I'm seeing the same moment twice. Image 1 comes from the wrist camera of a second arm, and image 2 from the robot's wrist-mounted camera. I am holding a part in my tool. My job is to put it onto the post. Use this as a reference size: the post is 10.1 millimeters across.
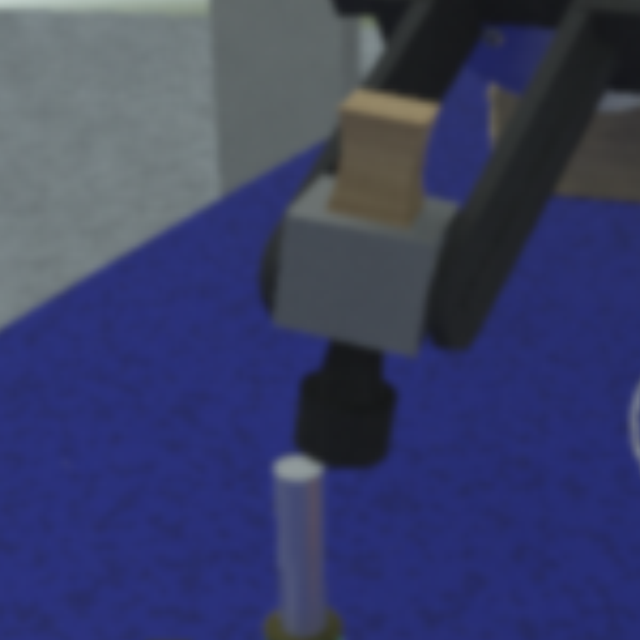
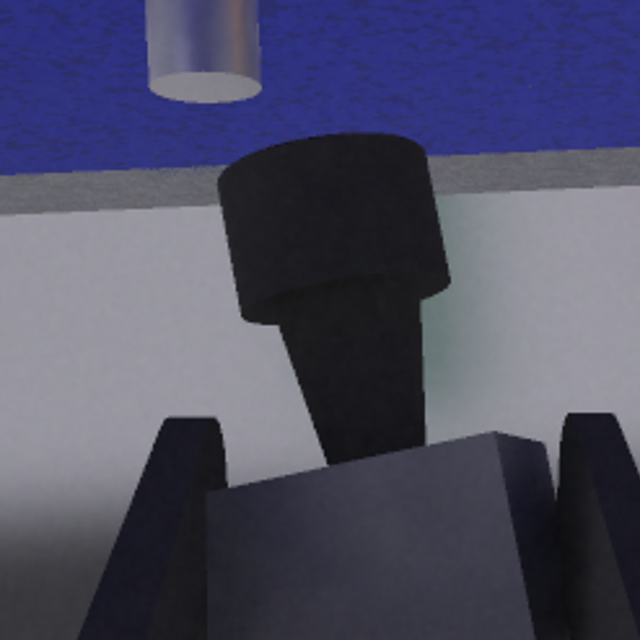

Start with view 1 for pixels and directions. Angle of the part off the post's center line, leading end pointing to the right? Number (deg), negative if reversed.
-8

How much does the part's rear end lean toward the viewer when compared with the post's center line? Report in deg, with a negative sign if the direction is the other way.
1

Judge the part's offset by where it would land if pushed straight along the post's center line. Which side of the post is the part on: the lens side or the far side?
the lens side

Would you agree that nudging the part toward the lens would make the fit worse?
Yes
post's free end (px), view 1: [298, 467]
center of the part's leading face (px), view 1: [340, 446]
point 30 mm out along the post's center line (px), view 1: [294, 335]
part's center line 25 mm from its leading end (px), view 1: [357, 334]
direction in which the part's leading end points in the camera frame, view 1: [-0.10, 0.79, 0.61]
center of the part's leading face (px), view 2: [322, 167]
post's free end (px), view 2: [206, 87]
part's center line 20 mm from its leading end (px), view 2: [361, 373]
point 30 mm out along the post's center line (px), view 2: [223, 407]
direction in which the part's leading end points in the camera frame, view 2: [-0.20, -0.98, 0.08]
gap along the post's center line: 7.9 mm
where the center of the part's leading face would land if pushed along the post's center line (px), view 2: [317, 85]
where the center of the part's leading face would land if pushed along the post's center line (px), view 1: [341, 479]

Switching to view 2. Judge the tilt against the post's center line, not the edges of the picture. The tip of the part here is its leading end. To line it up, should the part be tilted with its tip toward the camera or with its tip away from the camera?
Tilt it 4° with its tip toward the camera.

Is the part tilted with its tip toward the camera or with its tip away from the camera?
It's tilted 4° with its tip away from the camera.
